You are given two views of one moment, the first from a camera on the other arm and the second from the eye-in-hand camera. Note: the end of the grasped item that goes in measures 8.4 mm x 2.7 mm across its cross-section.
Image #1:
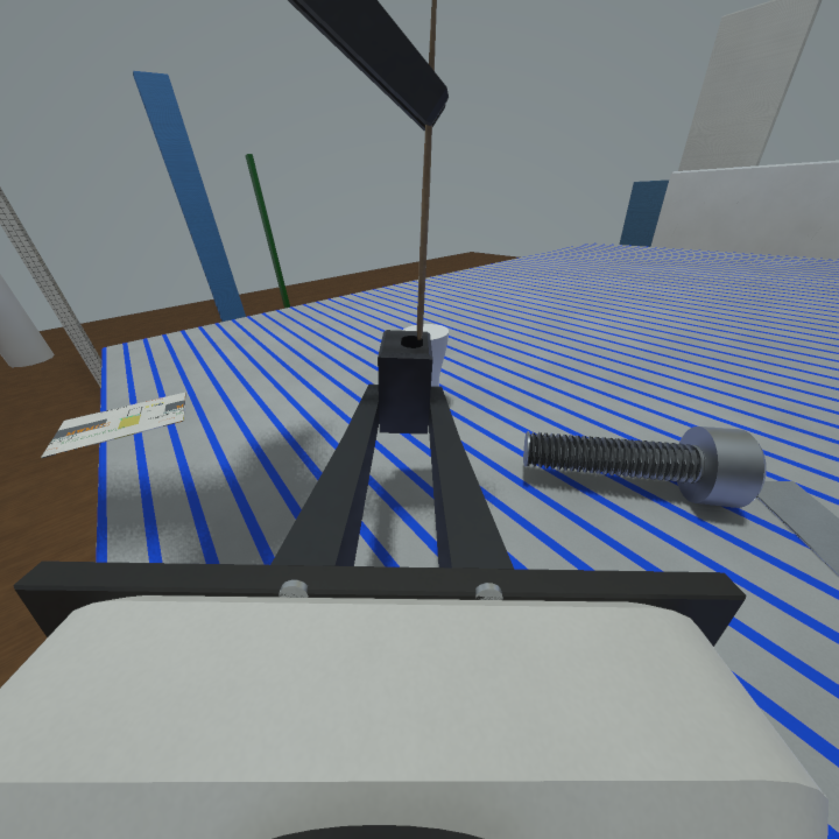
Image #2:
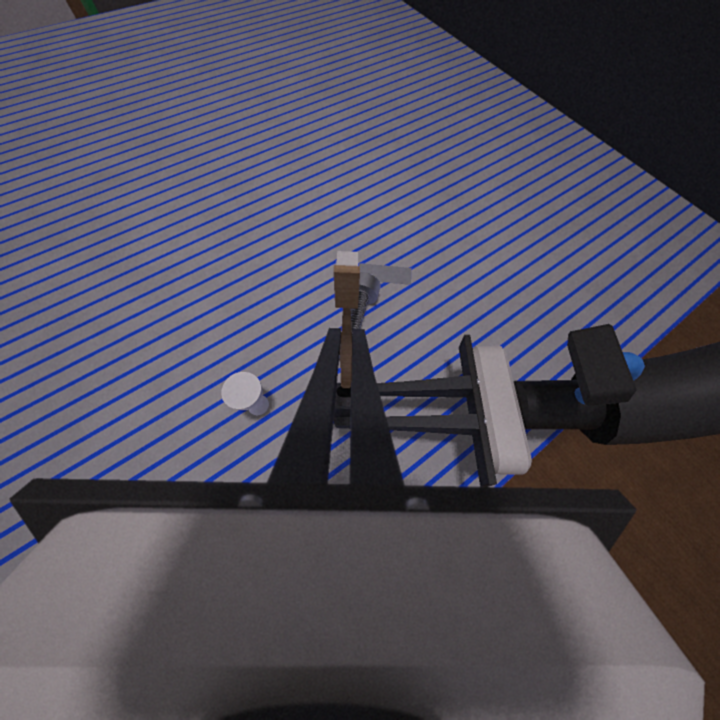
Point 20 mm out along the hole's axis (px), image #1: (413, 294)
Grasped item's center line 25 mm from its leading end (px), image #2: (346, 374)
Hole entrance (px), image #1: (412, 341)

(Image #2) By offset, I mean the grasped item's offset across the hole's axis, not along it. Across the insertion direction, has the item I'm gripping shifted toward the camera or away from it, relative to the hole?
It has shifted away from the camera.
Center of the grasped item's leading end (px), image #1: (419, 337)
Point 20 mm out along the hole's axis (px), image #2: (346, 381)
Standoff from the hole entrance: 1.9 mm
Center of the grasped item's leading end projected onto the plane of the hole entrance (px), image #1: (419, 341)
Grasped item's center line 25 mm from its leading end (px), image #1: (422, 276)
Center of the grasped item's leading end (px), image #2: (346, 387)
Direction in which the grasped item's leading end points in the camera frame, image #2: [-0.04, 0.46, 0.89]

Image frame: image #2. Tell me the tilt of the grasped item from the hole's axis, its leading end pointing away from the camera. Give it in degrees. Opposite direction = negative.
0
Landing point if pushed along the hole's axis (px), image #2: (346, 388)
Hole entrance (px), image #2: (345, 391)
